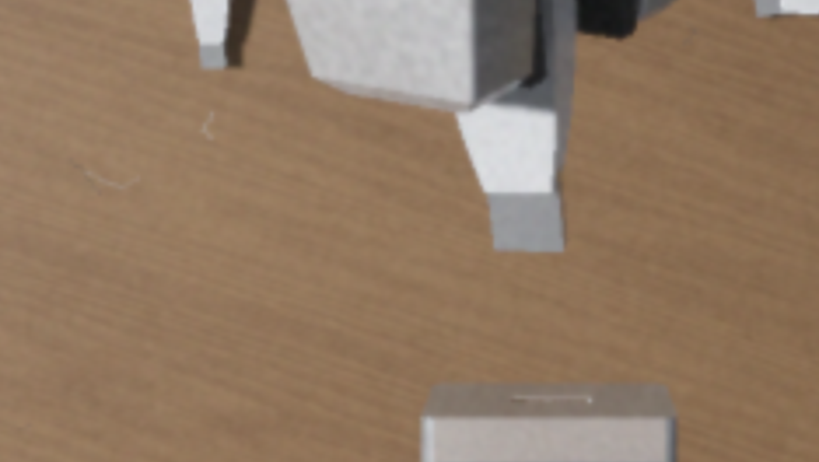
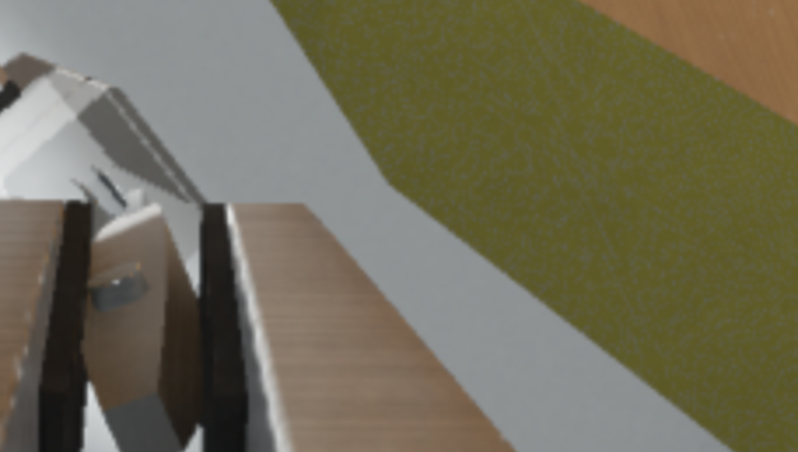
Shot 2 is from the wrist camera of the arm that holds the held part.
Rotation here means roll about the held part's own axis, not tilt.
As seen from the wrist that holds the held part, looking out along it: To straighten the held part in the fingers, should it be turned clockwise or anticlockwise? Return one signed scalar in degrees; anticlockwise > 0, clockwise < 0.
-23

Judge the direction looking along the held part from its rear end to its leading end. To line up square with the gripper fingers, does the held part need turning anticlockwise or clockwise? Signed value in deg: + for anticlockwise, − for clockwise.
-23
